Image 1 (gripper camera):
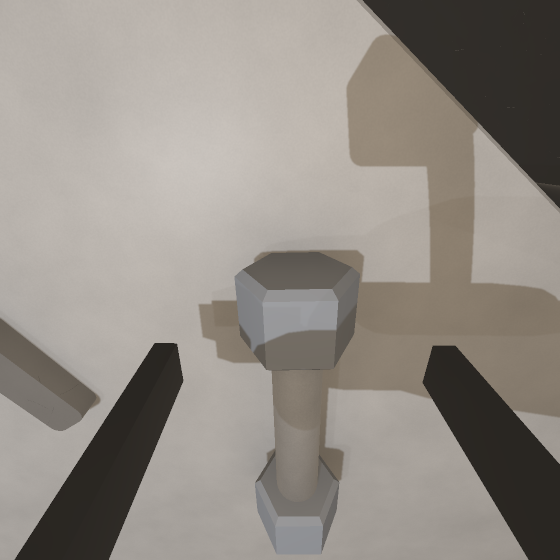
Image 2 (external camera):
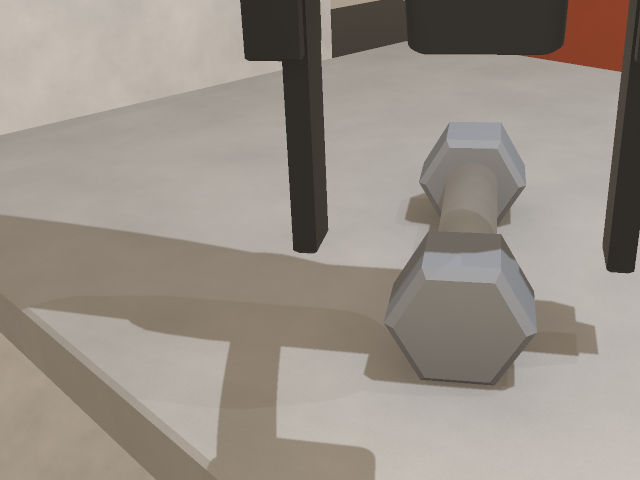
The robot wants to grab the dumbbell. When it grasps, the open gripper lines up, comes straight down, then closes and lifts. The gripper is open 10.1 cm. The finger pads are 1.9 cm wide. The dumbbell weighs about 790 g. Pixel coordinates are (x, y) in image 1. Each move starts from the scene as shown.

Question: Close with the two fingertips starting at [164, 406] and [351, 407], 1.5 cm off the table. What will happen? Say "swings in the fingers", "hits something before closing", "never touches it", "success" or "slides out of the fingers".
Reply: success

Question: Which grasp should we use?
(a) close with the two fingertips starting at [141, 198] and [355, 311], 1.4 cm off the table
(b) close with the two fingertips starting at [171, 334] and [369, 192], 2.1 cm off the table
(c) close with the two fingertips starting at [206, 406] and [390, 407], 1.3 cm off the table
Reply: (c)

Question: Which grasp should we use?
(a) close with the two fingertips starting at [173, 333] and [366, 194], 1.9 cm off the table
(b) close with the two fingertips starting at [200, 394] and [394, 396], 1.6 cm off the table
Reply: (b)

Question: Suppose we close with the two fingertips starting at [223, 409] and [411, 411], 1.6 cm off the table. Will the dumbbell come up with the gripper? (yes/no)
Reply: yes
